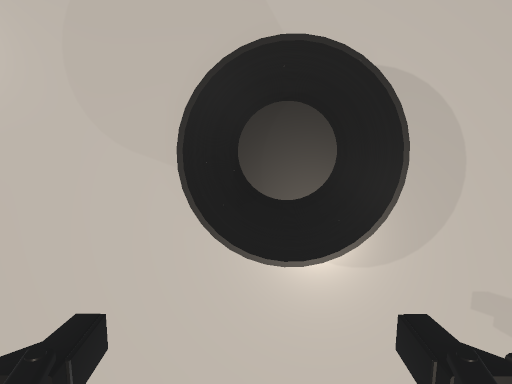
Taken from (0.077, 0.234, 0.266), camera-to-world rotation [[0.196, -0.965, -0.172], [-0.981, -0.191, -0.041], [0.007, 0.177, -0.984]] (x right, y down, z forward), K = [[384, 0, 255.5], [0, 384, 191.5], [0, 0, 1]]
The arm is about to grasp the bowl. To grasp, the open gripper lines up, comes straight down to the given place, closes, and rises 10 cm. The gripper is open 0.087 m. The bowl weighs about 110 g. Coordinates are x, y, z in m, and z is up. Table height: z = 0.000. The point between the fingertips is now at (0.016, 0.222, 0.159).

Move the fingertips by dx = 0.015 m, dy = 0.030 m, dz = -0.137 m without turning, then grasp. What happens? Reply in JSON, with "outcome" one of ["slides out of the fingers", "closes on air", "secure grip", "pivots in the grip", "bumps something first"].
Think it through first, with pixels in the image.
Open fingertips: (143, 188) and (278, 188)
Their height above the table: 0.022 m
Way in: clear.
The fingers overlap it by 0.021 m from their tips.
Width at the pads: 0.025 m
Once gripped, the pads press on it about 20° from head-on.
Weight: about 110 g
Center of mass: (289, 153), 0.059 m horizontally from the middle of where it's gripped
That's more twist than the pads can resist.
Answer: {"outcome": "pivots in the grip"}
